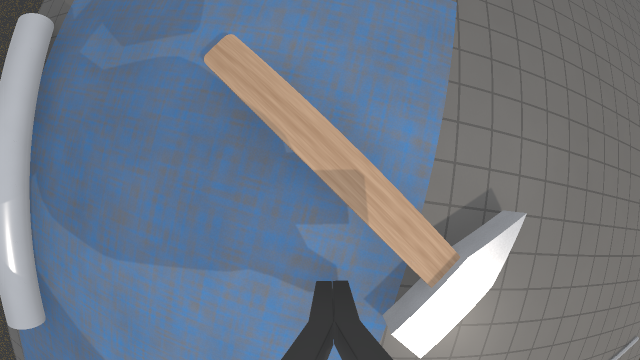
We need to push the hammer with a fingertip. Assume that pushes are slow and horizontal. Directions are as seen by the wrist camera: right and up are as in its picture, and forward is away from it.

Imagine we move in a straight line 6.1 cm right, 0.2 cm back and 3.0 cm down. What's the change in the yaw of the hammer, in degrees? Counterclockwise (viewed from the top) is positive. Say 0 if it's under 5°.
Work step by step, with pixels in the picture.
The push goes from (332, 292) to (453, 338).
In the picture, it goes mostly right.
The center of mass is at (440, 275).
The push's line passes below the center of mass.
Pushing right, below the center of mass, turns it counterclockwise.
Answer: 51
